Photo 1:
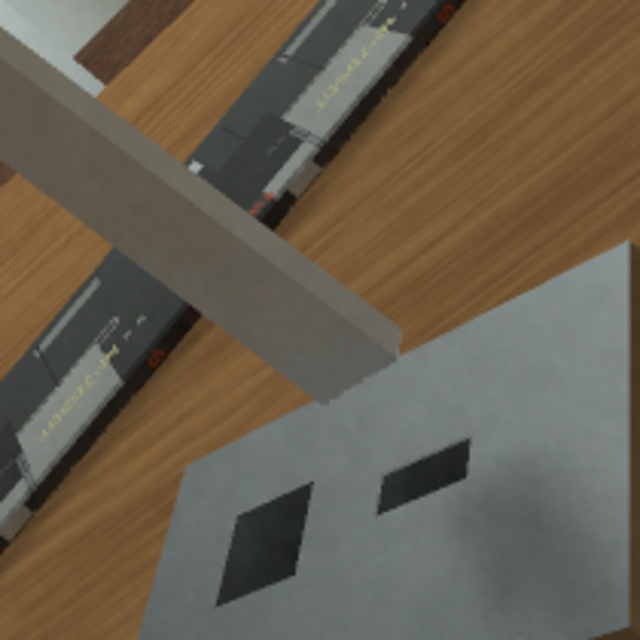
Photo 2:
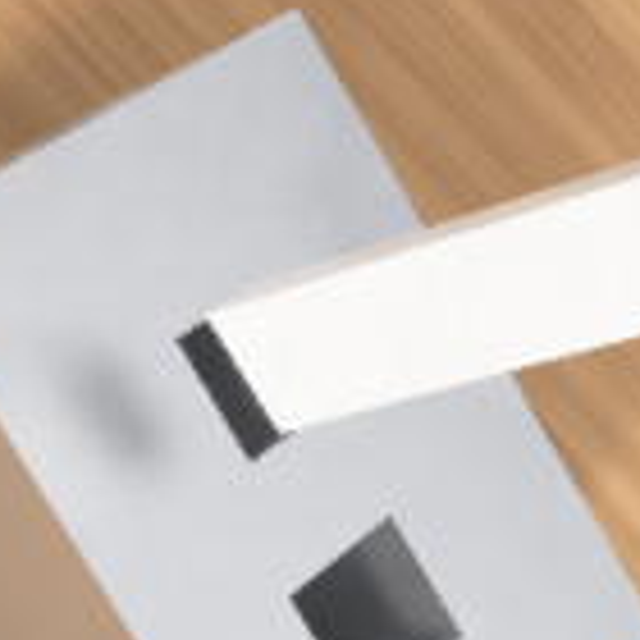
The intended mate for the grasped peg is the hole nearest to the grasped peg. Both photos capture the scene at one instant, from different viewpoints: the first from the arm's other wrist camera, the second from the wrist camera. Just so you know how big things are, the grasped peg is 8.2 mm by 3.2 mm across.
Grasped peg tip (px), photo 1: (365, 370)
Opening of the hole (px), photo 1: (421, 475)
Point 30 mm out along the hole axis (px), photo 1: (113, 219)
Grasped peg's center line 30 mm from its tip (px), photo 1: (50, 131)
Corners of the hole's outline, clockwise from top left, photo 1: (381, 474), (469, 435), (465, 476), (374, 515)
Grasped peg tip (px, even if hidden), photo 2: (257, 361)
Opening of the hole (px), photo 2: (237, 385)
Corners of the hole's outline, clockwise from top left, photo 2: (177, 339), (223, 308), (296, 429), (252, 462)
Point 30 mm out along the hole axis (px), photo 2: (552, 269)
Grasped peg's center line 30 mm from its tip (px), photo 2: (609, 256)
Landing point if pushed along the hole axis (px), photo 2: (185, 388)
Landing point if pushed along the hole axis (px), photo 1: (442, 434)
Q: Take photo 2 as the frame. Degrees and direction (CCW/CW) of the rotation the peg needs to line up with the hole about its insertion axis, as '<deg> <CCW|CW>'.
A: 3 CW
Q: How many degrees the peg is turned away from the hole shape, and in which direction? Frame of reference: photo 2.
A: 3° counterclockwise
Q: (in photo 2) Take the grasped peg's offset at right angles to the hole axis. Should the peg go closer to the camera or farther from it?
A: Farther
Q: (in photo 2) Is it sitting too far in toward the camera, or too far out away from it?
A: Too far in toward the camera
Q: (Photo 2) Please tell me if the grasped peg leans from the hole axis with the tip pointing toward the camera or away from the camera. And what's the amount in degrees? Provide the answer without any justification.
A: Toward, 1 degree
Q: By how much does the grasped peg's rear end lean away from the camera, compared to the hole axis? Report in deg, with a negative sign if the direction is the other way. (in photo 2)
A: +1
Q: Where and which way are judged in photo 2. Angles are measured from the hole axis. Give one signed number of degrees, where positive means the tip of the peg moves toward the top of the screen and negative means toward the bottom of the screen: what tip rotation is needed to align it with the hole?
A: -3
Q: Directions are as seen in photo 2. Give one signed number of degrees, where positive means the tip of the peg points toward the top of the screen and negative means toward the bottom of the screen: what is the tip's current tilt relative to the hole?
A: 3
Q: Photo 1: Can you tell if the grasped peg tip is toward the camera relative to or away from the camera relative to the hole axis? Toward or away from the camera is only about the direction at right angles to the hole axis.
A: Away
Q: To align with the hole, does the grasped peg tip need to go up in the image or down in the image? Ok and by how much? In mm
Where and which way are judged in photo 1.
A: Down, 3.5 mm
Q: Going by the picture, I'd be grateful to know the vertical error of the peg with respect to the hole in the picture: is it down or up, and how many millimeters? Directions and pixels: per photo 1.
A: Up, 3.5 mm
